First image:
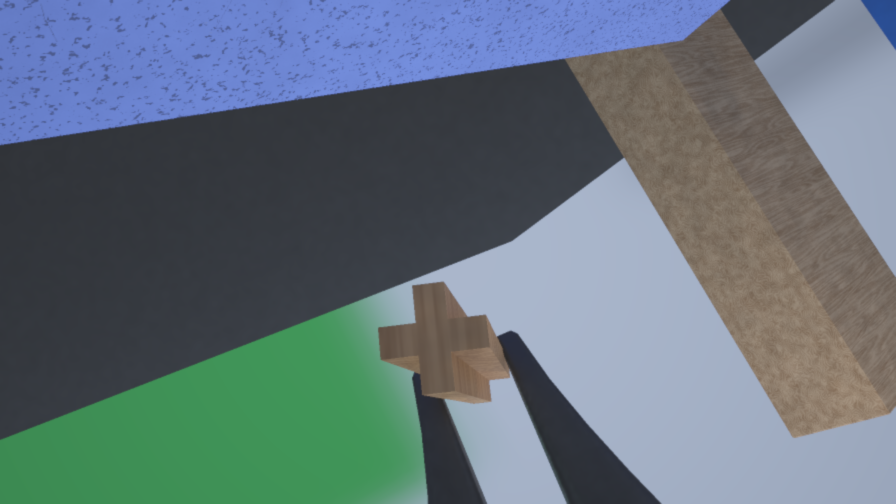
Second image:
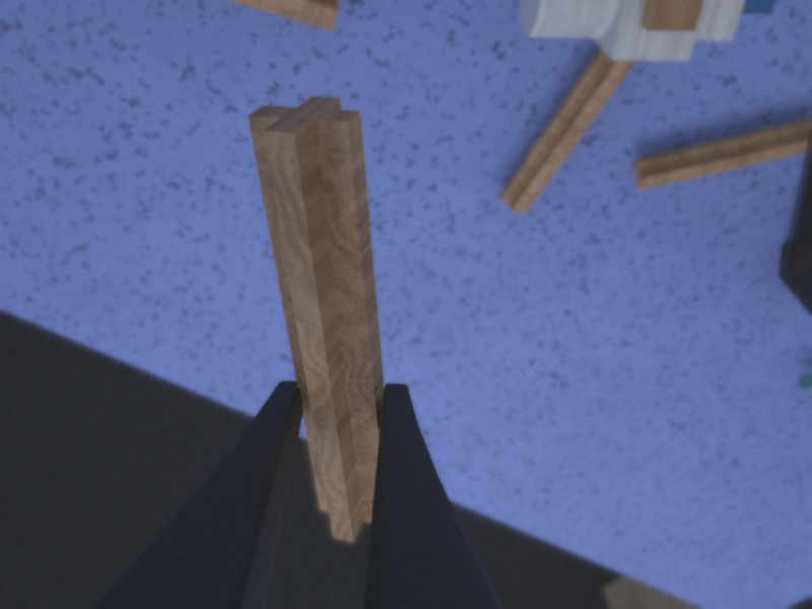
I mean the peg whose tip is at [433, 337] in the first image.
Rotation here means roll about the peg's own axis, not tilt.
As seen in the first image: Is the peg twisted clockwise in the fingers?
yes

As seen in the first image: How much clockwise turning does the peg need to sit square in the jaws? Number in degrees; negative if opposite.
-16.6

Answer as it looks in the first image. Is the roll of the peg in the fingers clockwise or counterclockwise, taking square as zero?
clockwise

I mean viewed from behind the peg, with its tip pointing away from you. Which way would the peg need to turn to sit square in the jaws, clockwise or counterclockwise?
clockwise
